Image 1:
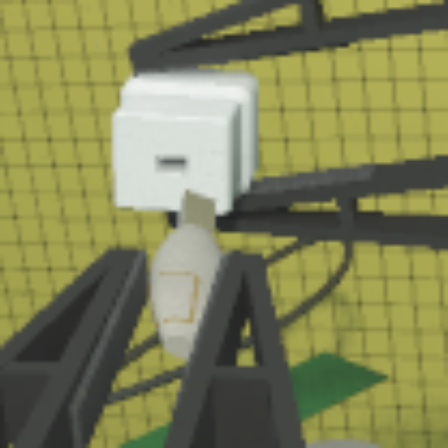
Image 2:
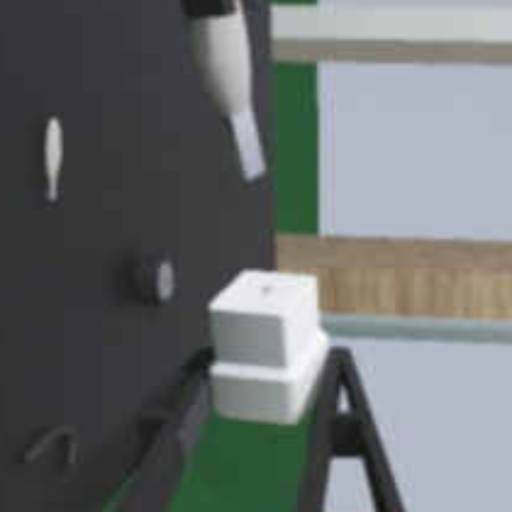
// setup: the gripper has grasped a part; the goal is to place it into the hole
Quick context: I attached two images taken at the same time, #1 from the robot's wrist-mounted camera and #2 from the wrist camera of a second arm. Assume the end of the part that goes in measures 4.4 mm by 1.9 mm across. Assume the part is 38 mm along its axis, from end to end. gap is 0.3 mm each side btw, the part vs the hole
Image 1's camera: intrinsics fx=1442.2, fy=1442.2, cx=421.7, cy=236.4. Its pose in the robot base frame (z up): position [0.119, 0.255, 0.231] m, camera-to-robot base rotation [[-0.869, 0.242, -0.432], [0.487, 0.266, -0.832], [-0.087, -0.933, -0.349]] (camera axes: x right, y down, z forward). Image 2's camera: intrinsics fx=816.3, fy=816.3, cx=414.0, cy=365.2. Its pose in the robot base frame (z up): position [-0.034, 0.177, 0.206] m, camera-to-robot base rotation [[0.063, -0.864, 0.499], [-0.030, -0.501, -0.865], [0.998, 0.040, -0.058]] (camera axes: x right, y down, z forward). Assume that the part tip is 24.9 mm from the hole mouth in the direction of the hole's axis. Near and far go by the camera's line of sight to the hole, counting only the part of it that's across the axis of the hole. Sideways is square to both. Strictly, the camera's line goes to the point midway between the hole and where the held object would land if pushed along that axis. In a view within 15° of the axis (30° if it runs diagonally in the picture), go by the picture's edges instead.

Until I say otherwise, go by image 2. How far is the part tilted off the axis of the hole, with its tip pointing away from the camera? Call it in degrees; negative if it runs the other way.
5

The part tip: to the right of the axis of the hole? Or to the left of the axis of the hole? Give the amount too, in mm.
Right, 0.2 mm

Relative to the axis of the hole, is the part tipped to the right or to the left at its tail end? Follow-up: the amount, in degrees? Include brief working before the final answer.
Tip at (252, 175)
20 mm back along its center line: (222, 51)
If it were straight, that would be at (239, 47)
The difference has a component of 17.3 px to the left
At about 6.64 px/mm, that's 17.3 / 6.64 = 2.6 mm
Its tail end leans asin(2.6 / 20) = 7° that way, so its tip points to the right
=> Left, 7°

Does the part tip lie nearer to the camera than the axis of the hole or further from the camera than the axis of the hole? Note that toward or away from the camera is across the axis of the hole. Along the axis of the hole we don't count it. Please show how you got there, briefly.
Image 2: tip at (252, 175), hole at (263, 290)
Image 1: tip at (198, 200), hole at (170, 165)
Let g be the gap along the axis, d the offset away from image 2's camera, and s the offset to the right in image 2
s ≈ 0.2 mm
In image 2 it looks 19.2 mm out along the axis: 0.92 g + 0.39 d = 19.2
In image 1 it looks 5.6 mm across the axis (right is positive): -0.61 d - 0.79 s = 5.6
Solving: g = 24.9 mm, d = -9.4 mm
=> Nearer
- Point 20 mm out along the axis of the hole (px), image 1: (143, 211)
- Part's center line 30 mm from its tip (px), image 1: (187, 310)
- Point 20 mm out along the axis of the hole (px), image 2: (252, 188)
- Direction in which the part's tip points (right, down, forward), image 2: [0.12, 0.81, 0.57]
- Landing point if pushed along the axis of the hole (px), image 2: (266, 311)
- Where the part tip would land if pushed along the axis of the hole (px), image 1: (227, 144)

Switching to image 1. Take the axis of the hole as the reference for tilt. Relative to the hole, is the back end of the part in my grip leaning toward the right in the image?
Yes

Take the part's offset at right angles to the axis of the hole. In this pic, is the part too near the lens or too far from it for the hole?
Too near

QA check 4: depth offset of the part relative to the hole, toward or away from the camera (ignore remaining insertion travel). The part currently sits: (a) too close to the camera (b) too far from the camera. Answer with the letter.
a
